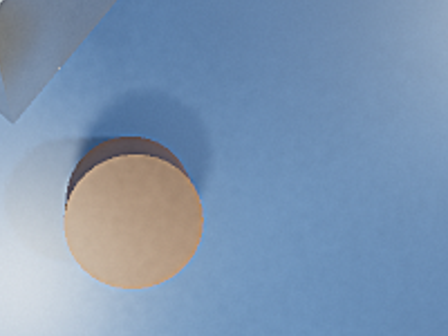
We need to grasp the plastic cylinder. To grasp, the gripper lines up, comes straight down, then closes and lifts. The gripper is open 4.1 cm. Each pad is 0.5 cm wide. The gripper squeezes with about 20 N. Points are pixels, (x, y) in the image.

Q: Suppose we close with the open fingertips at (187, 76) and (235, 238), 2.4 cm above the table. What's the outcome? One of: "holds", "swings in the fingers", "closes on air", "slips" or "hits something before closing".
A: closes on air
